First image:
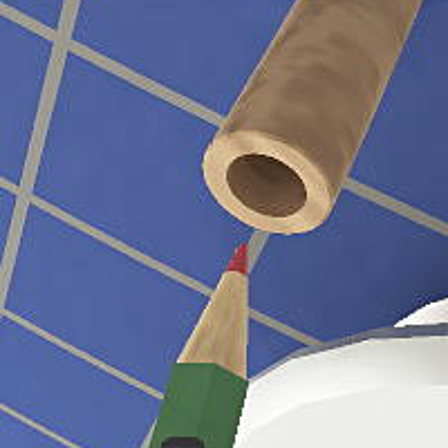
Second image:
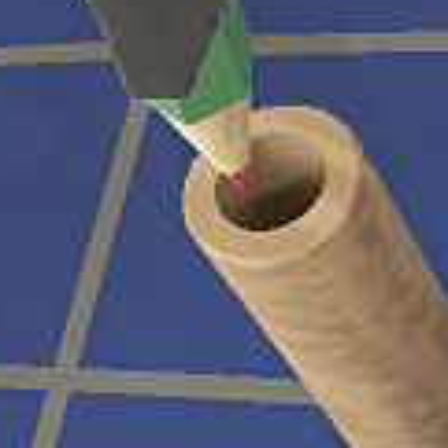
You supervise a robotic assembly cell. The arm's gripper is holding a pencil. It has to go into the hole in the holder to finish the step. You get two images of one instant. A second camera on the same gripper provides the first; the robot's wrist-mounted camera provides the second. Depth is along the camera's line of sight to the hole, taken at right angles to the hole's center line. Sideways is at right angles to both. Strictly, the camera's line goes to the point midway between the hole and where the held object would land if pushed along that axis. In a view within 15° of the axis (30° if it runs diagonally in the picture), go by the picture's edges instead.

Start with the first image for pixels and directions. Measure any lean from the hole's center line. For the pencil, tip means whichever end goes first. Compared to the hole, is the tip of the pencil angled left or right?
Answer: Left.

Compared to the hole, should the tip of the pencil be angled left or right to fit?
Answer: Right.

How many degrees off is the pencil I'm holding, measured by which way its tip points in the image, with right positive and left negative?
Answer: -11°

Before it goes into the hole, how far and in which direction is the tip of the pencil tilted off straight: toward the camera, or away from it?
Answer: 4° toward the camera

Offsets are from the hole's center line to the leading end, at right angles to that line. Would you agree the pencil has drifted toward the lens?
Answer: No

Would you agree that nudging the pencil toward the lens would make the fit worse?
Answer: No
